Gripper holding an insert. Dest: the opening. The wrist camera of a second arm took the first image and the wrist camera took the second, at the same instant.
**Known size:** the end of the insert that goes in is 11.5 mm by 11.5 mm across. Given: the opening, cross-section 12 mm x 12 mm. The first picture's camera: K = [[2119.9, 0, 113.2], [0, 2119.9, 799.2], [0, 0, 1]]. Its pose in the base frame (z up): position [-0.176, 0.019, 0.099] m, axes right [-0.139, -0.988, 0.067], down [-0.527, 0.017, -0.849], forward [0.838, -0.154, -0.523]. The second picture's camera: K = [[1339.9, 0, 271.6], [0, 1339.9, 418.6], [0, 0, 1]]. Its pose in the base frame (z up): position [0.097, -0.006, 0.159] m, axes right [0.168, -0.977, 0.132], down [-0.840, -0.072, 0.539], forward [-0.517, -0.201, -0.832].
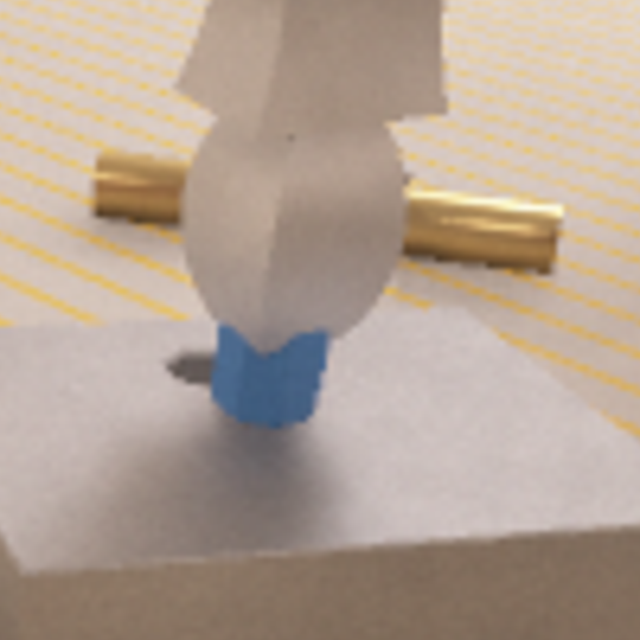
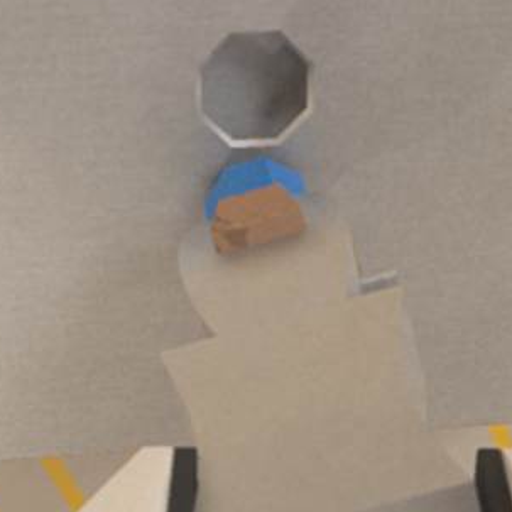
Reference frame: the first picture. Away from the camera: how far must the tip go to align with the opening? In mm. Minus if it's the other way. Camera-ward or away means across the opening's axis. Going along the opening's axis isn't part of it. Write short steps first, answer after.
The first picture: tip at (264, 403), opening at (223, 368)
The second picture: tip at (256, 200), opening at (255, 90)
Let g be the gap along the axis, d the offset away from the first picture's camera, and s the offset to the right in the first picture
s ≈ 4.9 mm
In the first picture it looks -3.3 mm out along the axis: 0.94 g + 0.34 d = -3.3
In the second picture it looks 11.7 mm out along the axis: 0.35 g - 0.7 d + 0.63 s = 11.7
Solving: g = 0.8 mm, d = -11.9 mm
Answer: +11.9
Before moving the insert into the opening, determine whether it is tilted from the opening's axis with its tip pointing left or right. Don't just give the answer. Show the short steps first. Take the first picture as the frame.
Tip at (264, 403)
30 mm back along its center line: (306, 134)
If it were straight, that would be at (295, 123)
The difference has a component of 12.2 px right
At about 9.92 px/mm, that's 12.2 / 9.92 = 1.2 mm
Its back end leans asin(1.2 / 30) = 2° that way, so its tip points left
Answer: left
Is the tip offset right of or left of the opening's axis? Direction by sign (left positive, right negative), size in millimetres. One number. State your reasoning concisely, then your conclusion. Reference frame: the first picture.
Tip at (264, 403), opening at (223, 368)
Gap along the axis ≈ 0.8 mm
Pushed straight in, it lands at (263, 410)
Its miss has a component of 44.3 px right
Scale that way ≈ 8.97 px/mm
Offset = 44.3 / 8.97 = 4.9 mm
Answer: -4.9
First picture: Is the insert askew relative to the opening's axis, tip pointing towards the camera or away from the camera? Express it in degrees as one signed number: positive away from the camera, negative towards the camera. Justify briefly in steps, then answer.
If it were straight, the insert would be seen about 69° from end-on
It's seen about 63° from end-on
Its back end leans 69 - 63 = 6° towards the camera, so its tip points away from the camera
Answer: +6
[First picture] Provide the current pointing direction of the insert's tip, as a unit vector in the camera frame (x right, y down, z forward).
[-0.10, 0.78, 0.61]
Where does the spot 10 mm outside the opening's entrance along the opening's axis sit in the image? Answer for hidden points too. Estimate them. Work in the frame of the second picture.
(266, 121)
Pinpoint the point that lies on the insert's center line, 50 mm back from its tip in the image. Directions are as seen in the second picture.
(323, 490)
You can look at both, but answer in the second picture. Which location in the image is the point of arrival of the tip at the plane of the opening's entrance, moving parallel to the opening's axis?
(255, 197)
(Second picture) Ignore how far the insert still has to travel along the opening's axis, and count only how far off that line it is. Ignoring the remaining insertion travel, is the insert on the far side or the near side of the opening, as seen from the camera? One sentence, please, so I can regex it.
It is on the far side.
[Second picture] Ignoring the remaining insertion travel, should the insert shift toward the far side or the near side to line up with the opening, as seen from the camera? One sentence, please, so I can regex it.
It should shift toward the near side.
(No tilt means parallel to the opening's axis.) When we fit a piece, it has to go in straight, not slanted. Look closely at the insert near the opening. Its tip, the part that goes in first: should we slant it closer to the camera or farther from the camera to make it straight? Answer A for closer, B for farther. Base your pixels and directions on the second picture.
B
